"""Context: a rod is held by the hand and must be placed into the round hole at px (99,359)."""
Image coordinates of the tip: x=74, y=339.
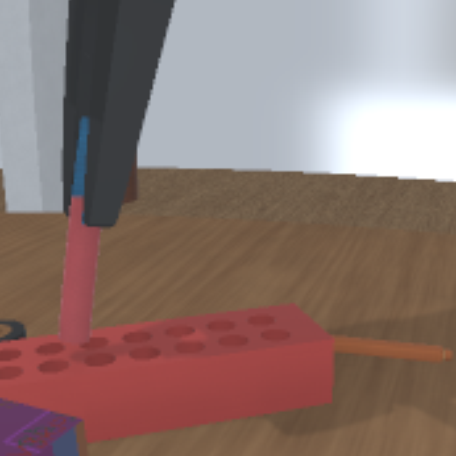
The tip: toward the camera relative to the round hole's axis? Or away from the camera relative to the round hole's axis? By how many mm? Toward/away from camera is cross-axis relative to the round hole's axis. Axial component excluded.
Unclear from this view: probably between 1.0 mm away and 12.0 mm away. A closer look or another angle would help.
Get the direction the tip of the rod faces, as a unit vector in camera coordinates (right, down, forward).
[-0.15, 0.95, 0.27]
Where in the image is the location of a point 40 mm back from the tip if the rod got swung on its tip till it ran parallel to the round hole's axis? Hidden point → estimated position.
x=63, y=240
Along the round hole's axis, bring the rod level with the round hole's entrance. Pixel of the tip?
x=76, y=356
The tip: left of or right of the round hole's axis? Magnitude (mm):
left, 9.1 mm
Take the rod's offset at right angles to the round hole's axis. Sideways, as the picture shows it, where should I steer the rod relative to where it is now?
Further right
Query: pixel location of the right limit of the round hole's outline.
x=115, y=357
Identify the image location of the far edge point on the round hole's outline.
x=98, y=353
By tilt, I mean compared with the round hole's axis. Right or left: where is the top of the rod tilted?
right
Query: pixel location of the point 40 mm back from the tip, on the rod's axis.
x=83, y=238
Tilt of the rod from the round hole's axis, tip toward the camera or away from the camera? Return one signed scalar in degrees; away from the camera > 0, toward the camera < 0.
-5
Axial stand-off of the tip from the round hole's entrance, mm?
7.7 mm
